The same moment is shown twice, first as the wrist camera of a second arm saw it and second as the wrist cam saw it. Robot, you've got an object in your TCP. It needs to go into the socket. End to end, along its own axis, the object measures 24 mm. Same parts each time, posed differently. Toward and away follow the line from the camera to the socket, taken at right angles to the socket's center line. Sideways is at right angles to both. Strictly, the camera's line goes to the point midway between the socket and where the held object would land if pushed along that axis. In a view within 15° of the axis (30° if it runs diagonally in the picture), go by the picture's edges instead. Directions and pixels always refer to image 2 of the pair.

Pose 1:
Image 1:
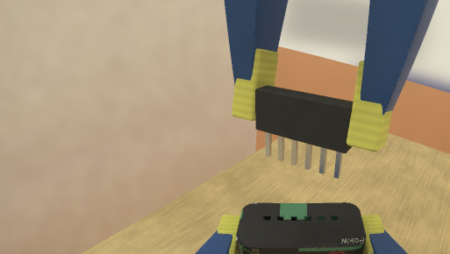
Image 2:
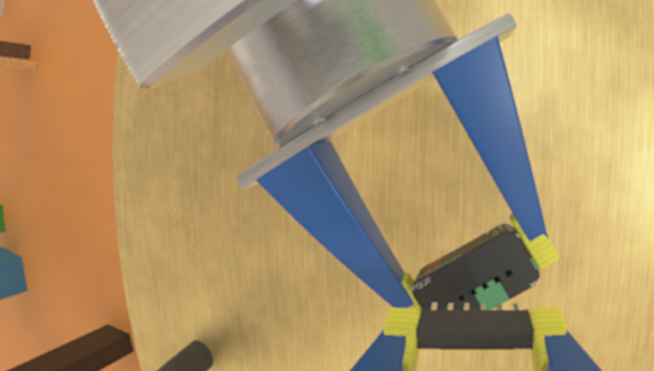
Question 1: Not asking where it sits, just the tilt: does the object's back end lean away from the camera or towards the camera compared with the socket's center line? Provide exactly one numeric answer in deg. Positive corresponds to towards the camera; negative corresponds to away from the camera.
-5
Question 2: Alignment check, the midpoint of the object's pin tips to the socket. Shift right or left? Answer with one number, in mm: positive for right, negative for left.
1.5
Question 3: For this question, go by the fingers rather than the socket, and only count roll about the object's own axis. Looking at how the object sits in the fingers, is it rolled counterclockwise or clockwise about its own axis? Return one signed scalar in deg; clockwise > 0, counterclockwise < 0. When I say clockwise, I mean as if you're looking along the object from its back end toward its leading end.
0
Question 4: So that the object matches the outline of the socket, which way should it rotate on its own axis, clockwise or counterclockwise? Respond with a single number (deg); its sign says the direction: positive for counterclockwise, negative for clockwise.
30
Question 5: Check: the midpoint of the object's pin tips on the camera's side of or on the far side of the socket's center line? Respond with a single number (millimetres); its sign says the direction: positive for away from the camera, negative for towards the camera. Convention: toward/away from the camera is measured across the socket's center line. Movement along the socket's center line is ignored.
-2.8
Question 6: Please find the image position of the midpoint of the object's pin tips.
(474, 305)

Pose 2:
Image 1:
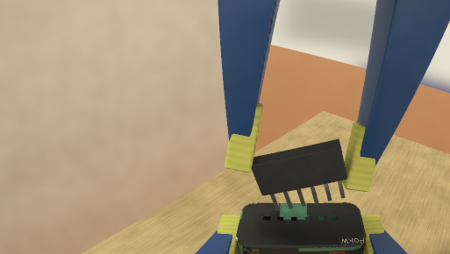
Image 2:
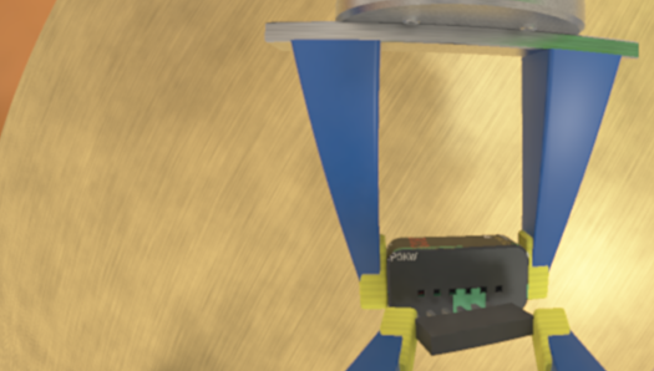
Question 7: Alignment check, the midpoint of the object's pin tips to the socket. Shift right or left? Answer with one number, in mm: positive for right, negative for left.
5.3
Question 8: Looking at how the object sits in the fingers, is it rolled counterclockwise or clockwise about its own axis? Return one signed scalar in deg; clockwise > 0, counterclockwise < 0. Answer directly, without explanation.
0
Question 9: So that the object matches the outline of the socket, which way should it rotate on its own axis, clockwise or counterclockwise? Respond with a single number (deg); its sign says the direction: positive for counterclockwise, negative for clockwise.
0
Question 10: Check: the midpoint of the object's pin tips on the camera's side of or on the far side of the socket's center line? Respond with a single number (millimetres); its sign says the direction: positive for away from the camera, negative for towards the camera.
2.5
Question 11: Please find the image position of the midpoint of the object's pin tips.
(451, 309)

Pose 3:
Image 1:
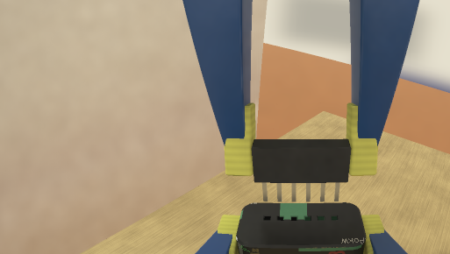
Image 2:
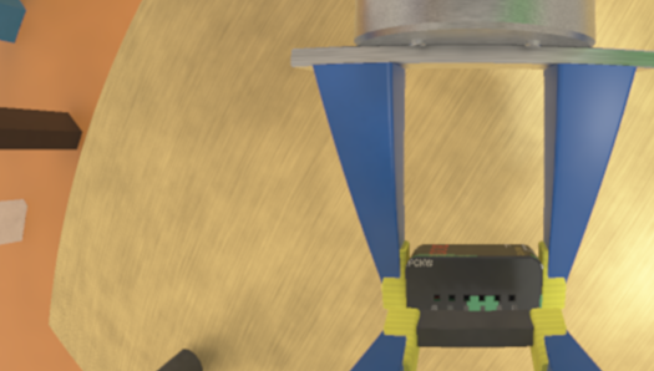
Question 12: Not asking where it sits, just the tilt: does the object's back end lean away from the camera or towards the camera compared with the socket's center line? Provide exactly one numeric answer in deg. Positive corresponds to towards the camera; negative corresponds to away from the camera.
0
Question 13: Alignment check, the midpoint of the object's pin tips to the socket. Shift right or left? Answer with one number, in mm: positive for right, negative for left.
0.0
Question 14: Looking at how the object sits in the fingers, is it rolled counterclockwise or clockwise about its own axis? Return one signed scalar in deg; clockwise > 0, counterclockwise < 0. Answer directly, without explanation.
0
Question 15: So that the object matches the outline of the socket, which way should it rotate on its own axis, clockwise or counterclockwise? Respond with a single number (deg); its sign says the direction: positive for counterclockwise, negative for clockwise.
0
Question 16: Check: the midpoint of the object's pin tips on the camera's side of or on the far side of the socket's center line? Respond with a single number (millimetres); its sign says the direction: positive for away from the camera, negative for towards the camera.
0.0
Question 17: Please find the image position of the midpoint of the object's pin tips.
(474, 307)

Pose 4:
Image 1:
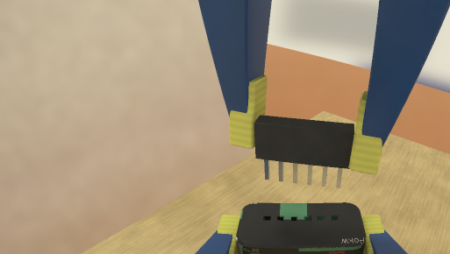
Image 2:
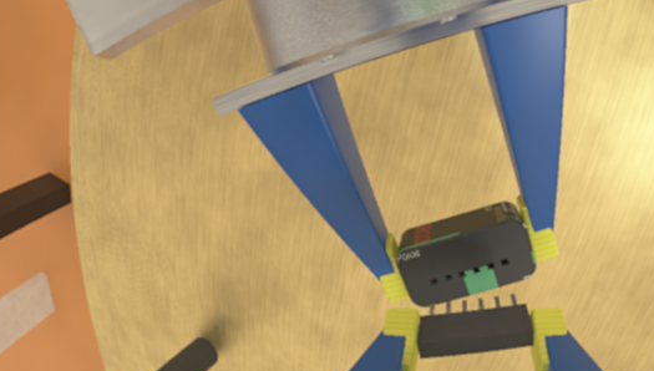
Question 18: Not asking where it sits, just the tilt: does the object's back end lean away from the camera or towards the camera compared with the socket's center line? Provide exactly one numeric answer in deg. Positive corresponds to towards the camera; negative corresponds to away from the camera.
1
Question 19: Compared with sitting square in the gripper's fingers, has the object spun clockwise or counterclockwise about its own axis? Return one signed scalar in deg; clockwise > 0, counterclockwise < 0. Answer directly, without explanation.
-7
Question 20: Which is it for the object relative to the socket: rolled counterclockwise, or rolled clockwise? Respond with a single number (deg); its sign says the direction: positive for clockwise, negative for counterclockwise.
10
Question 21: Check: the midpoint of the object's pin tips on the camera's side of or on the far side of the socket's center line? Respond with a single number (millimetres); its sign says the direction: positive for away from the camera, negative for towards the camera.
2.0
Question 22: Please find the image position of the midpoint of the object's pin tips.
(472, 301)

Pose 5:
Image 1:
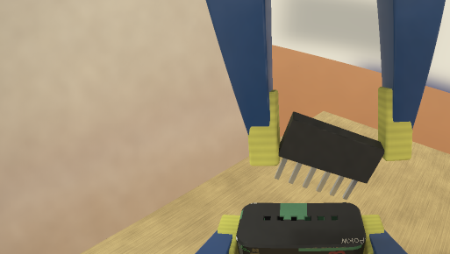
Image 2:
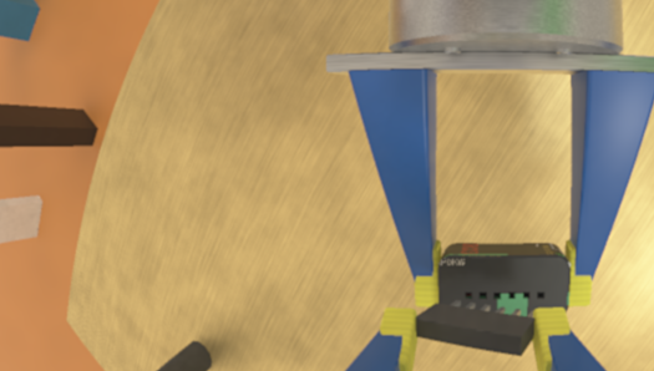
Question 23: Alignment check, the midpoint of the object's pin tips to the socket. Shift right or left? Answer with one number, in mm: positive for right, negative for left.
3.5
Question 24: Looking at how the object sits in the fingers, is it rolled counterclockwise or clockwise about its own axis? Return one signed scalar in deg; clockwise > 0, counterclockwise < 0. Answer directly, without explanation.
0
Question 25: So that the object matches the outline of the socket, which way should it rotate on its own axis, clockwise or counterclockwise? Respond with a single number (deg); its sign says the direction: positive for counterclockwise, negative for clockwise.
0
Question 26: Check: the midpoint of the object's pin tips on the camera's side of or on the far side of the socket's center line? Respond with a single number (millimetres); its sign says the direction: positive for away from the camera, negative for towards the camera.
-1.8
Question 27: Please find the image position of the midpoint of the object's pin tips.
(495, 308)

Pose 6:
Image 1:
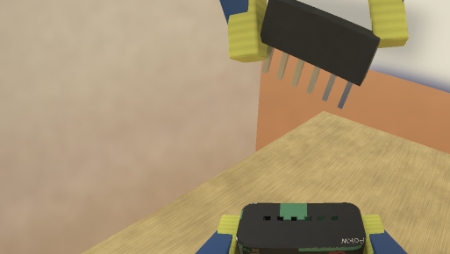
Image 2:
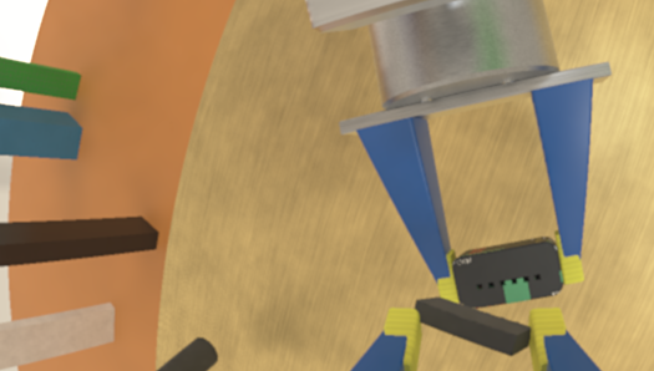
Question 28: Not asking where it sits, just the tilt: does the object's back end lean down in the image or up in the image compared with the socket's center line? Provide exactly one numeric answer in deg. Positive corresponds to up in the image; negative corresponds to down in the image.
9
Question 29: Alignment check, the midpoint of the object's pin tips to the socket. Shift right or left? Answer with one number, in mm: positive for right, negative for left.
0.1
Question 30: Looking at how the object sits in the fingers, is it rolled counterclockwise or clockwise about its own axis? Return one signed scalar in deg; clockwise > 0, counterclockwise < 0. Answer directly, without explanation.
15
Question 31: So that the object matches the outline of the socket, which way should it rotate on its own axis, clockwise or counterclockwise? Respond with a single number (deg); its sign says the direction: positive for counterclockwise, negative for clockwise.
23
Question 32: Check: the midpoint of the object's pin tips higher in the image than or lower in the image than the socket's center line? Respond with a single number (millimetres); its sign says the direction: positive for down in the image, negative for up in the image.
0.0
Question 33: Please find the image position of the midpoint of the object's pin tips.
(495, 317)
